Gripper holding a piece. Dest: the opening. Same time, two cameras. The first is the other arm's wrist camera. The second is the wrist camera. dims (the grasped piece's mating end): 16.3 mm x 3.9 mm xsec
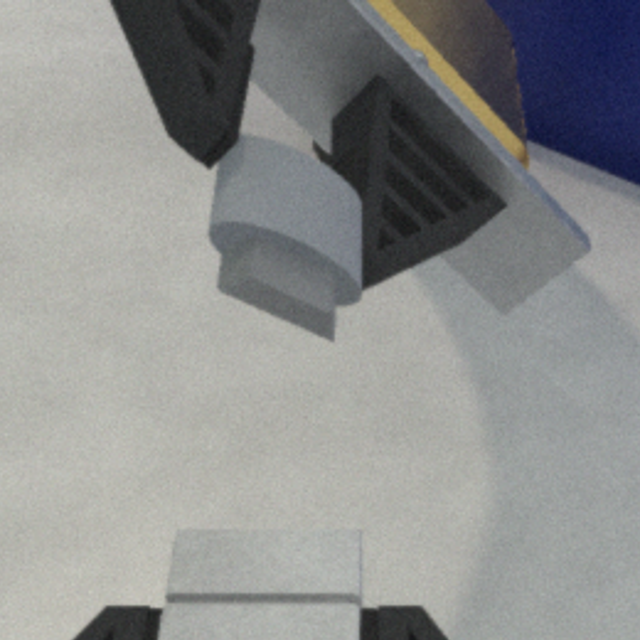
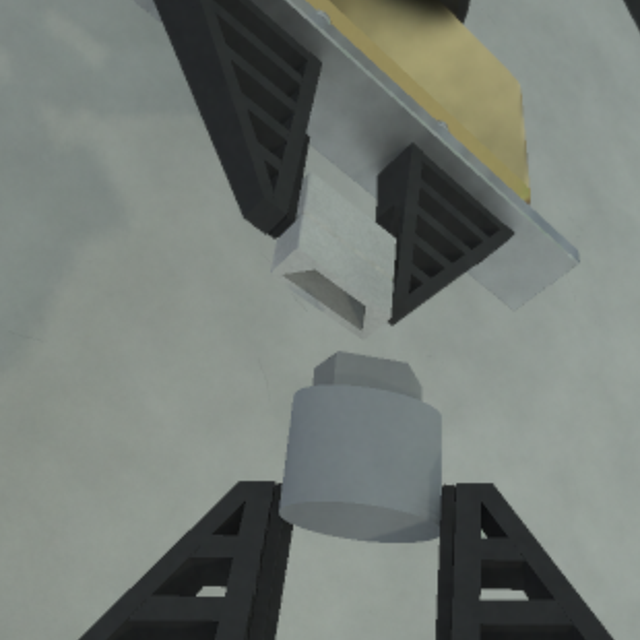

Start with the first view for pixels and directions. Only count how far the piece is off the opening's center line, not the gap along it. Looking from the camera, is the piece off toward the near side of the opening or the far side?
Near side
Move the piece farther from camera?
Yes
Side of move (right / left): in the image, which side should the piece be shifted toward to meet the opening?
Right
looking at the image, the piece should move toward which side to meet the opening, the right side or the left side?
the right side
